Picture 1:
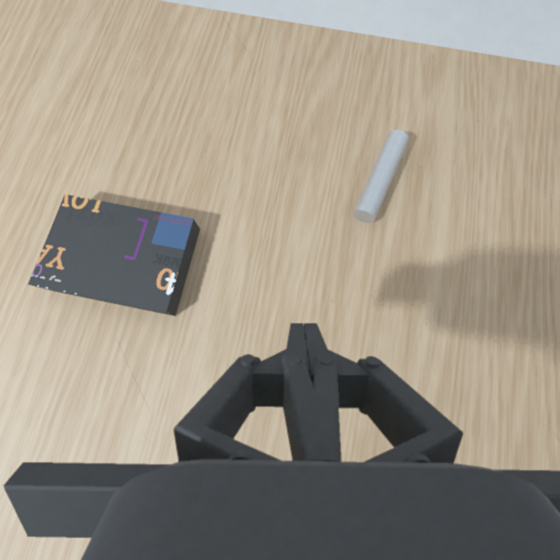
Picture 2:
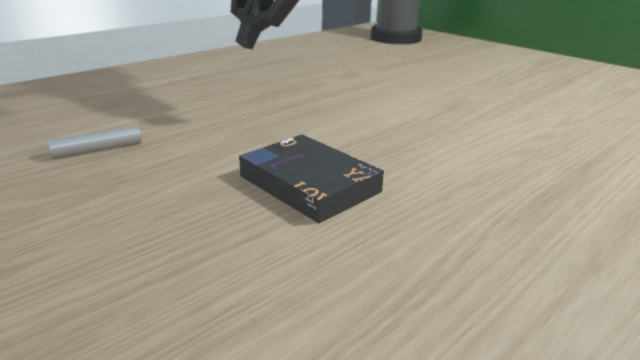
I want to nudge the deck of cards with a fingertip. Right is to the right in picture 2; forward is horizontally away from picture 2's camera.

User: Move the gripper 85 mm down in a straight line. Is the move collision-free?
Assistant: No.
